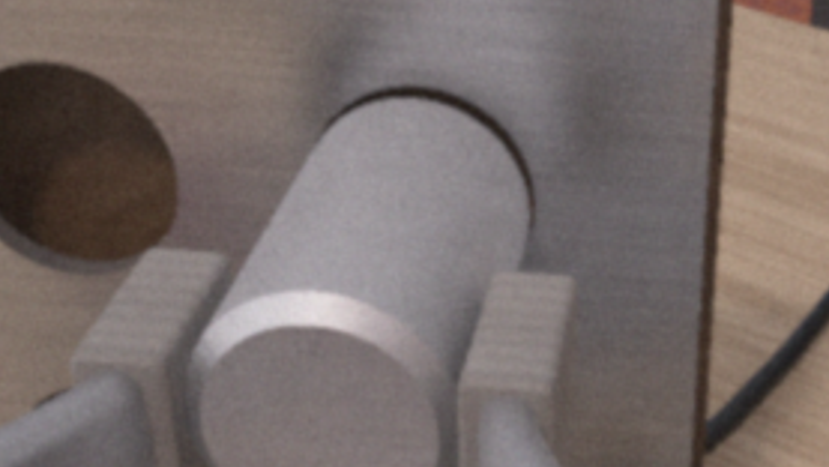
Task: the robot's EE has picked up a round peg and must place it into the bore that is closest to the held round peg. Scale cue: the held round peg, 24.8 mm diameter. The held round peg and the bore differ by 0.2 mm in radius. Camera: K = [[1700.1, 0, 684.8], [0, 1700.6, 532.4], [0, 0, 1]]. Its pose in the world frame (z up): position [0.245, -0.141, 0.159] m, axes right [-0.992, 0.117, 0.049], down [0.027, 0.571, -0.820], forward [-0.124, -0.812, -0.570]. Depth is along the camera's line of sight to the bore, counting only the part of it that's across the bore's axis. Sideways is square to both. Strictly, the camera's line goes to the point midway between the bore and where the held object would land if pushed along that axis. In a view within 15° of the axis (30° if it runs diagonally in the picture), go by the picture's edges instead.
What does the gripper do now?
It's lined up and straight, so push it straight in.
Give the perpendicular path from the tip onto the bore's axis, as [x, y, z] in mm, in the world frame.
[0.0, 0.0, 0.0]
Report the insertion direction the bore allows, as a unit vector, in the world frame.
[-0.17, -0.99, 0.00]
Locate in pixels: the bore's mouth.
(421, 196)
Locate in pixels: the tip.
(419, 200)
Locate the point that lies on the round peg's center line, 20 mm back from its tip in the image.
(384, 281)
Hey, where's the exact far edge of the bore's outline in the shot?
(382, 287)
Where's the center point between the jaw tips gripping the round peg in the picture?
(366, 338)
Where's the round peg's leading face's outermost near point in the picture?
(454, 120)
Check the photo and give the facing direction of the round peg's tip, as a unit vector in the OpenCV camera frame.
[0.05, -0.57, 0.82]
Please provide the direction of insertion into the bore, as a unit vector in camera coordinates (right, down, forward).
[0.05, -0.57, 0.82]
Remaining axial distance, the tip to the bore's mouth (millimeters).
1.2 mm
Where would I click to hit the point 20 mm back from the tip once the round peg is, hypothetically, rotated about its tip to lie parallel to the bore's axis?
(384, 281)
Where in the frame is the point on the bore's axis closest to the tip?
(419, 200)
